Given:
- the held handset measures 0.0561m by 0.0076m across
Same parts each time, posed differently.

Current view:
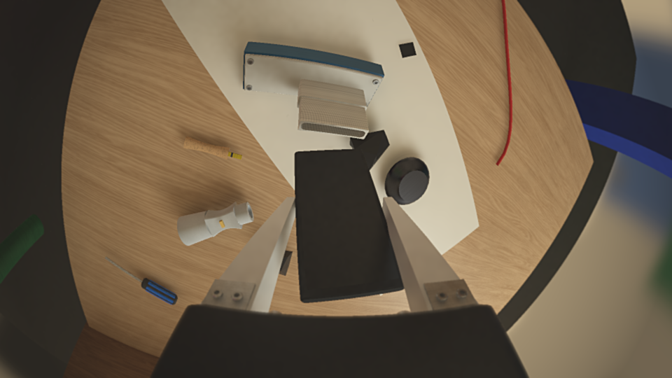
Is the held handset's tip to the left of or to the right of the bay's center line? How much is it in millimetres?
left, 5.3 mm
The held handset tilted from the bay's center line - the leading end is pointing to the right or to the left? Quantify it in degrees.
left, 5.0°
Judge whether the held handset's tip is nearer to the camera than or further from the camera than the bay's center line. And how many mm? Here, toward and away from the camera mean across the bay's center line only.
further, 0.1 mm
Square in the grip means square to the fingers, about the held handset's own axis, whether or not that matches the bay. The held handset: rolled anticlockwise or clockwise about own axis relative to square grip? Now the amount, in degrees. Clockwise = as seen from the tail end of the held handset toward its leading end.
clockwise, 3.4°
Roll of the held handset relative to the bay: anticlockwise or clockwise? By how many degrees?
anticlockwise, 11.7°

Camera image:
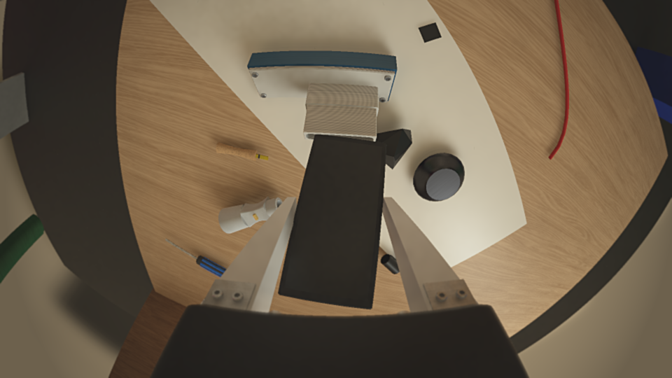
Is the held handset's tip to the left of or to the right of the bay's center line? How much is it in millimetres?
right, 8.9 mm
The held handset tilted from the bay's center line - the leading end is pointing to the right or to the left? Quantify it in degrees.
right, 4.7°
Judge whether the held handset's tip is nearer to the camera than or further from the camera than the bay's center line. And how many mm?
nearer, 16.8 mm
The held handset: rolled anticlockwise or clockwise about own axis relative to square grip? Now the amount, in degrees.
clockwise, 1.3°
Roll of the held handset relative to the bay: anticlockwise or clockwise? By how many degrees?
0.0°

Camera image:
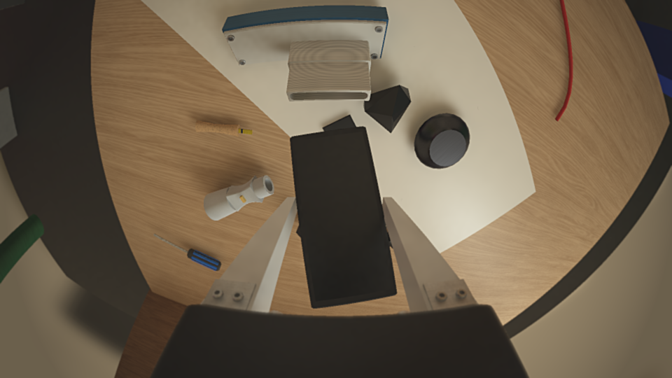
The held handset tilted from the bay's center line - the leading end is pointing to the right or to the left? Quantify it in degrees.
left, 8.8°
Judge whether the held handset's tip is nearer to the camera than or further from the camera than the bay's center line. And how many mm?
further, 9.3 mm
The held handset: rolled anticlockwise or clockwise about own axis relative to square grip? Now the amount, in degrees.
anticlockwise, 0.1°
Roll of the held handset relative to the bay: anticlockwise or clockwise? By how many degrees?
0.0°

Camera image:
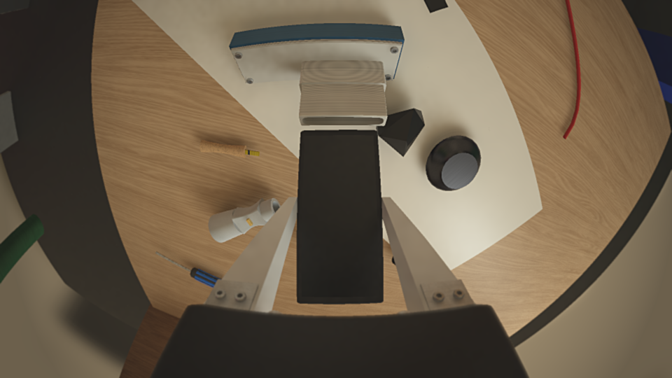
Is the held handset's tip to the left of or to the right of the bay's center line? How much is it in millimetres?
left, 2.9 mm
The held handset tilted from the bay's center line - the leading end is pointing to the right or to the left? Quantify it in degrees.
left, 0.4°
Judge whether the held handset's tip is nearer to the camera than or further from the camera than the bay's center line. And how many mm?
further, 7.5 mm
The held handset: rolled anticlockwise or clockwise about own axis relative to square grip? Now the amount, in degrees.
0.0°
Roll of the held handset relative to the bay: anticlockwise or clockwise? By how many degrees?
0.0°

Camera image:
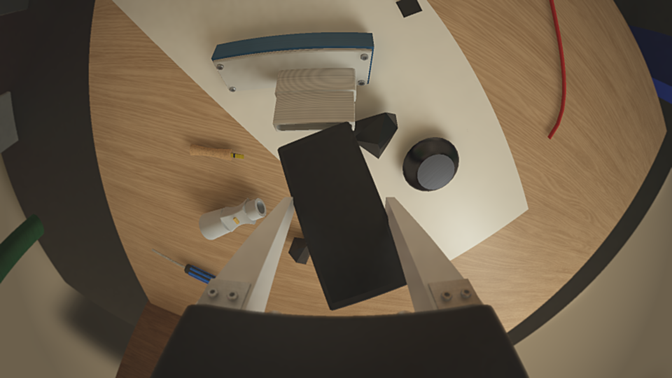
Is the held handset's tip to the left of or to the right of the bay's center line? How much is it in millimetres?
left, 0.4 mm
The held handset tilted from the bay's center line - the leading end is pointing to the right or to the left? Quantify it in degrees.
left, 19.5°
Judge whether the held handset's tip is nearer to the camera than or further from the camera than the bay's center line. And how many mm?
nearer, 3.5 mm
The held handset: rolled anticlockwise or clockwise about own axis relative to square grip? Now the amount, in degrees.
anticlockwise, 6.7°
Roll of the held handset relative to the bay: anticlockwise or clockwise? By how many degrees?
anticlockwise, 6.9°

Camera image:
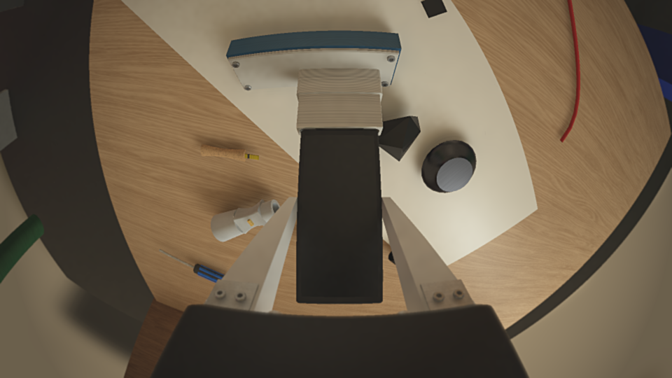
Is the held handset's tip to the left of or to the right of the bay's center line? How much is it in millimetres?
0.0 mm
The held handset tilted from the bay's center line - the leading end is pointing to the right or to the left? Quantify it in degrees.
0.0°
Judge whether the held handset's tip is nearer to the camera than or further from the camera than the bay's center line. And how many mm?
0.0 mm
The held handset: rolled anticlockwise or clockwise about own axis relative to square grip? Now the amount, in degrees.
0.0°
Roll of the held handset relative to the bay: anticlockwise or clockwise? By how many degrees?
0.0°

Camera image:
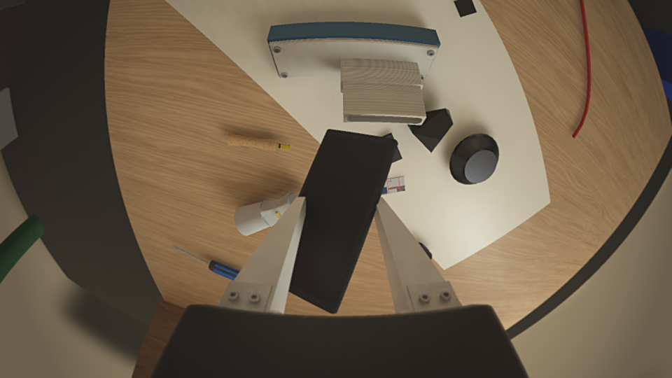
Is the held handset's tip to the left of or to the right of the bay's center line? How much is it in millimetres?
left, 18.1 mm
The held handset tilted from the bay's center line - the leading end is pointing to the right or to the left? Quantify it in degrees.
right, 20.6°
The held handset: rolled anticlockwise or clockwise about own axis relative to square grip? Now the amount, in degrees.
anticlockwise, 22.2°
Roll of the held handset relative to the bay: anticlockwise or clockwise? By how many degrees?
anticlockwise, 22.0°

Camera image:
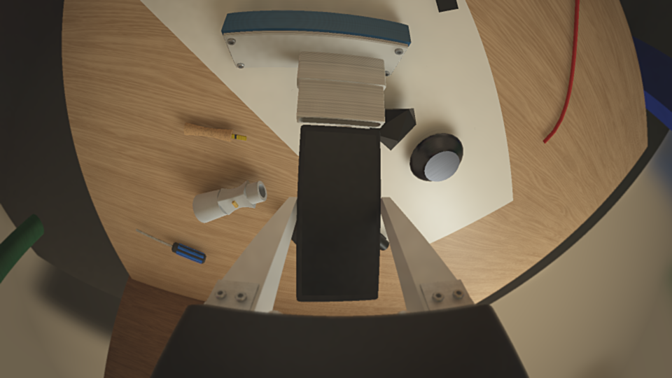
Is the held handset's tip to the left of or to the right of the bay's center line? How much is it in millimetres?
right, 0.4 mm
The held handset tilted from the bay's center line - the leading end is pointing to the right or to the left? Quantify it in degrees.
0.0°
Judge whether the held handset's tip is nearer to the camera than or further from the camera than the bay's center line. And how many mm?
further, 0.1 mm
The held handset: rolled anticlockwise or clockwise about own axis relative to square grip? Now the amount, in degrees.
clockwise, 7.8°
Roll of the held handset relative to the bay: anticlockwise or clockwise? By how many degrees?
0.0°
